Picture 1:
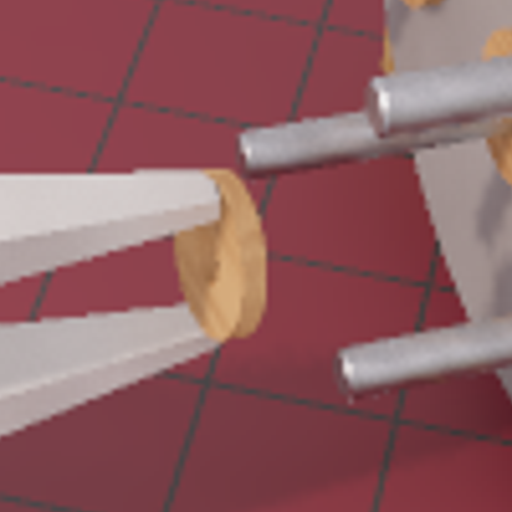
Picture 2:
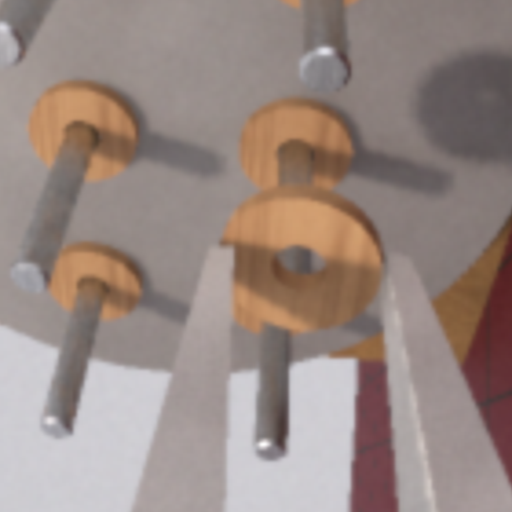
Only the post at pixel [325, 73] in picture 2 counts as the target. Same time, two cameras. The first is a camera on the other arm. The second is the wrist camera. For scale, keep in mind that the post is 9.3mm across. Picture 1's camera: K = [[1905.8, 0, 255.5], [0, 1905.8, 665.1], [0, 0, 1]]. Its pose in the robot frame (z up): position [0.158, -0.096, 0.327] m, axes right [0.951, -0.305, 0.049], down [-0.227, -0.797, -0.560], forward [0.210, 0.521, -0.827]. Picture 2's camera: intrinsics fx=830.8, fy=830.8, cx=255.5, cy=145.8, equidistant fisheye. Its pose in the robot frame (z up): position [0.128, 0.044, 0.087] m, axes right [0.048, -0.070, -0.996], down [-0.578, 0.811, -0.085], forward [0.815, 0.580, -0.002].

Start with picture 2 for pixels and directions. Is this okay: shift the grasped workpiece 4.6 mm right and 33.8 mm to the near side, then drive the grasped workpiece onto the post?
Not yet. Tilt the grasped workpiece's back end 7° right and 6° to the far side, pivoting on its leading end. Then make that move, and guide it straight on.
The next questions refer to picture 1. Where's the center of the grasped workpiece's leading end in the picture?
(231, 253)
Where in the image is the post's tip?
(340, 376)
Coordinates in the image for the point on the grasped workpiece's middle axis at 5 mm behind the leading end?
(207, 256)
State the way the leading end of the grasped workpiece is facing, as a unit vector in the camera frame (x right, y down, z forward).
[0.90, -0.22, 0.37]
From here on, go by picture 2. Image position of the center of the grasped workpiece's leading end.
(302, 252)
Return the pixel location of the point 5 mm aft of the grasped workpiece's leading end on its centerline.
(299, 268)
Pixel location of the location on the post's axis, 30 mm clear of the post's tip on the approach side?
(329, 176)
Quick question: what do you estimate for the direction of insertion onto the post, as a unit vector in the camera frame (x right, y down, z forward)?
[0.05, -0.58, 0.81]
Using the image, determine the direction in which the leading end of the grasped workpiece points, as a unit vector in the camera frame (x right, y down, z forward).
[0.18, -0.48, 0.86]
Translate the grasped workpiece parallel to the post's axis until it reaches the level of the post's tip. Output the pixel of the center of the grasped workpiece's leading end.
(302, 219)
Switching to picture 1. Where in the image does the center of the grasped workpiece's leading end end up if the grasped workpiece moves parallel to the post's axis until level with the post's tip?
(281, 243)
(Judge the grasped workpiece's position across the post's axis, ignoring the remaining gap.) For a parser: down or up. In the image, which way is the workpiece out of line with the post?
up
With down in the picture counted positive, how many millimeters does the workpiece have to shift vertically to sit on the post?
25.4 mm
